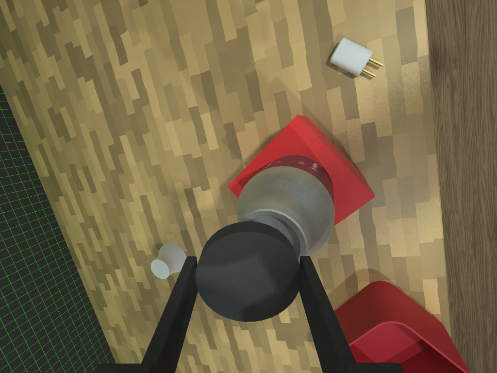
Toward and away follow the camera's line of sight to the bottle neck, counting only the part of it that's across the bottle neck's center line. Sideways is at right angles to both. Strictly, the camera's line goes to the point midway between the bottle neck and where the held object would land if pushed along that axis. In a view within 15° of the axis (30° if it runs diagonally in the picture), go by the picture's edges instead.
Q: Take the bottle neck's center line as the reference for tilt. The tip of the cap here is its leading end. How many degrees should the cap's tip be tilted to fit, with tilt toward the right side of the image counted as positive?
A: 17°
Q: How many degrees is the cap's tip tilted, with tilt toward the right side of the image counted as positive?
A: -17°
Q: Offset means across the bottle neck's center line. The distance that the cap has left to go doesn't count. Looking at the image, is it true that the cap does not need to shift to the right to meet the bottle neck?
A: No
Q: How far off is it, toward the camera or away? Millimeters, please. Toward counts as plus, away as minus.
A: -2.2 mm
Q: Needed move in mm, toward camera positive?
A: 2.2 mm
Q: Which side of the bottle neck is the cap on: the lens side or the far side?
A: the far side
